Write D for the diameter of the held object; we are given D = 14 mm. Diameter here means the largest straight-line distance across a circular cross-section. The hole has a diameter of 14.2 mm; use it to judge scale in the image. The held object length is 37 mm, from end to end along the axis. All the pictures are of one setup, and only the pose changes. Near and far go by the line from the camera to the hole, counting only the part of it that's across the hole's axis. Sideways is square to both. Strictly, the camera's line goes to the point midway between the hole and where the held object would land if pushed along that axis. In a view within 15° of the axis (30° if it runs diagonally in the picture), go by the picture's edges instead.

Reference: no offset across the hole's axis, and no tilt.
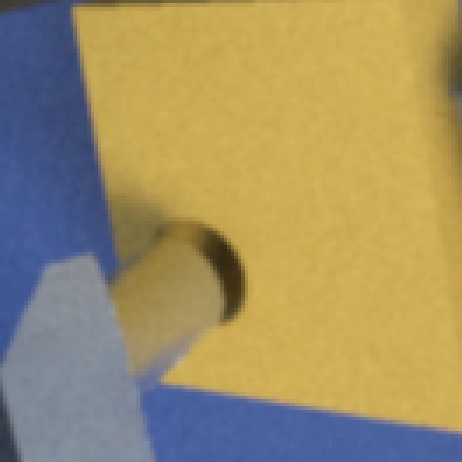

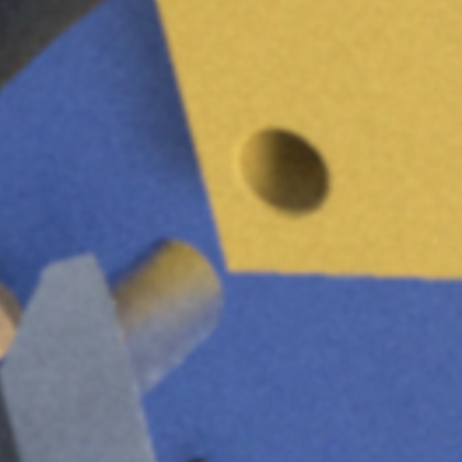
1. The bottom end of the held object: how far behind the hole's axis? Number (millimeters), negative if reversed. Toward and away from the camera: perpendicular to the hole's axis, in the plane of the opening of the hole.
4.2
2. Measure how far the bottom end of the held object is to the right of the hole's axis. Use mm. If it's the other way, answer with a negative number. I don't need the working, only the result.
-3.2
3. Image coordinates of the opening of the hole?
(281, 172)

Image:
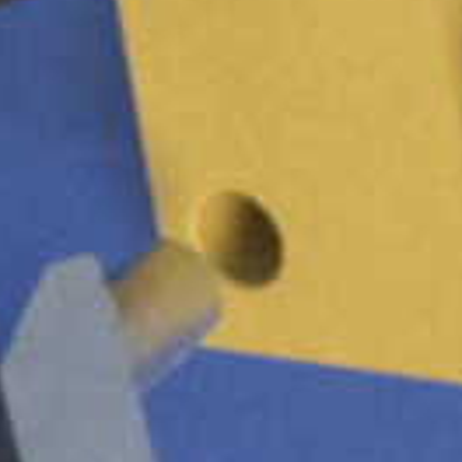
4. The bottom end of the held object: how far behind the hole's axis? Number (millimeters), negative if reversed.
0.0
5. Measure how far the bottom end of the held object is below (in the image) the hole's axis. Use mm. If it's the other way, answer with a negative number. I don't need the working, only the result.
0.0
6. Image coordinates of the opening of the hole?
(235, 239)

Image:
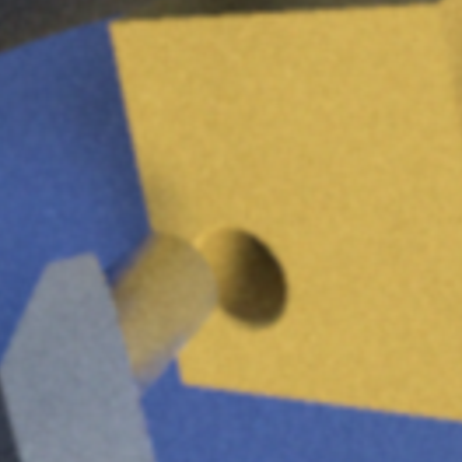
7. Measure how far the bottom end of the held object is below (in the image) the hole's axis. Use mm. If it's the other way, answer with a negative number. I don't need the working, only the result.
-5.9
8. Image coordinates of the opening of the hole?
(238, 277)

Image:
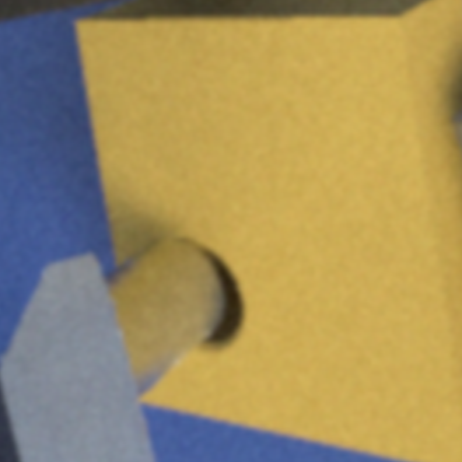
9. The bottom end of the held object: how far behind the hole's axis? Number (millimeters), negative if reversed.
0.6
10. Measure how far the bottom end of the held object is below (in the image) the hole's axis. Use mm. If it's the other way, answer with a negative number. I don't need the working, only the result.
-2.0
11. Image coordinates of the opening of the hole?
(195, 294)

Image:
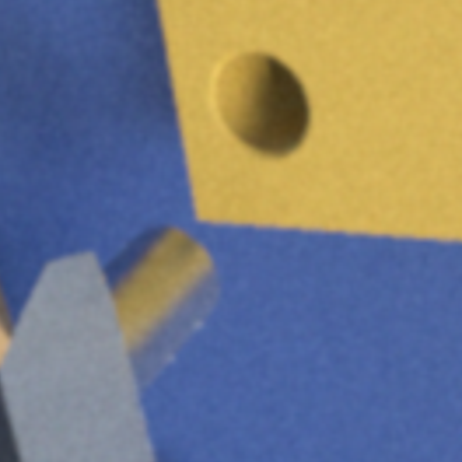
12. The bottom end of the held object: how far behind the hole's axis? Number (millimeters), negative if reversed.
19.9
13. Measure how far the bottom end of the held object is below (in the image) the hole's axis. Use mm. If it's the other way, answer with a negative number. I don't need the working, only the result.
10.8
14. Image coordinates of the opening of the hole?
(258, 104)
